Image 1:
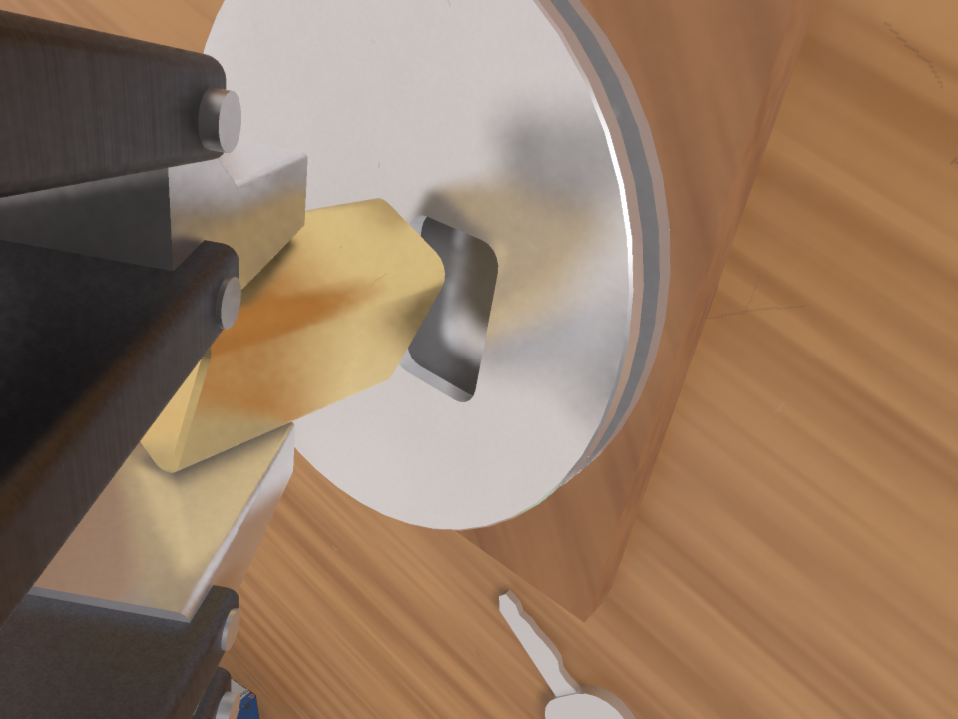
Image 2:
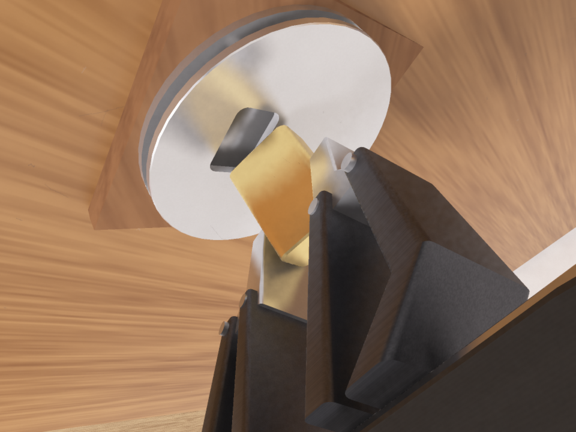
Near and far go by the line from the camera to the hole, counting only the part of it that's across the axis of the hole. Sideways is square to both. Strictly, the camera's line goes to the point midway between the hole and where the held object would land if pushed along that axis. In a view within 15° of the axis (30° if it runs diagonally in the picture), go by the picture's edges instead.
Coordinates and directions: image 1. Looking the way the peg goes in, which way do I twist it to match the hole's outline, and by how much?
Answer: Counterclockwise, 22°

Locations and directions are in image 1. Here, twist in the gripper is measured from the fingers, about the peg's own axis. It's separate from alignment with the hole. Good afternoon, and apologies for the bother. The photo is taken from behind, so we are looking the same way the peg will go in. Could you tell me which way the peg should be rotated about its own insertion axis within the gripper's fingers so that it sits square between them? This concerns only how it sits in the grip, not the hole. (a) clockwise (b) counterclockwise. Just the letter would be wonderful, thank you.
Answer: b

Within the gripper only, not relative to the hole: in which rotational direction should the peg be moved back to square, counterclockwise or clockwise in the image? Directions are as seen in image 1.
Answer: Counterclockwise

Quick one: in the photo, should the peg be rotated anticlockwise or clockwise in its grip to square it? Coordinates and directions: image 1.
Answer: It should be rotated anticlockwise in its grip.

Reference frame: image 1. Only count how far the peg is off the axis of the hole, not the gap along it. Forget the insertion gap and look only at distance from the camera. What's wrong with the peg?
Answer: Too far from the camera.

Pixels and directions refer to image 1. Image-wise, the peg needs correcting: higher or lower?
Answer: Lower

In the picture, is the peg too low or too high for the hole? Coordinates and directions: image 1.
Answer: It's too high in the picture.
